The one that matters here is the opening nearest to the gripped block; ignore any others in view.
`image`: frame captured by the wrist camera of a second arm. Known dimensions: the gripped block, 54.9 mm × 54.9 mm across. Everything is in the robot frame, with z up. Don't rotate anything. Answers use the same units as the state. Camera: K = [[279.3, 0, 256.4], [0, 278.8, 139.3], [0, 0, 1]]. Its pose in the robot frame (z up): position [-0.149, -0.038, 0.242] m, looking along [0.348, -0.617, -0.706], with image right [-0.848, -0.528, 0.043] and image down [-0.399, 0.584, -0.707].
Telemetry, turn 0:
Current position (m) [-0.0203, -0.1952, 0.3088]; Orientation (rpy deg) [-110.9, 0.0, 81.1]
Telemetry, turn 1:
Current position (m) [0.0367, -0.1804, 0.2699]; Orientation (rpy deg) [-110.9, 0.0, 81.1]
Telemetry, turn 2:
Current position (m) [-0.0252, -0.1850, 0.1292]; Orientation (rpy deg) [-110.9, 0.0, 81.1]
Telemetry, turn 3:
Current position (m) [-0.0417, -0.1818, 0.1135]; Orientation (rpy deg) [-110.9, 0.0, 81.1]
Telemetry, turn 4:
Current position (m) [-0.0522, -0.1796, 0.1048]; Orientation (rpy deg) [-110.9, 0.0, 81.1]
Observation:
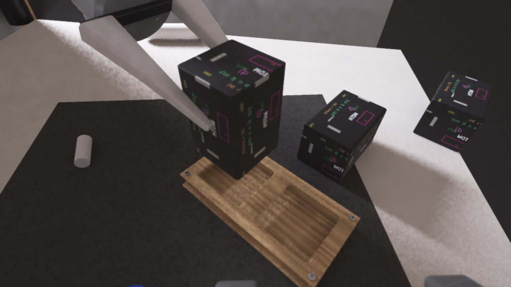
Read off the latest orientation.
[-110.9, 0.0, 81.1]
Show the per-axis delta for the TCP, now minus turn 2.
[-0.0270, 0.0054, -0.0244]
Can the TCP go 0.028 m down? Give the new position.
[-0.0522, -0.1796, 0.0768]
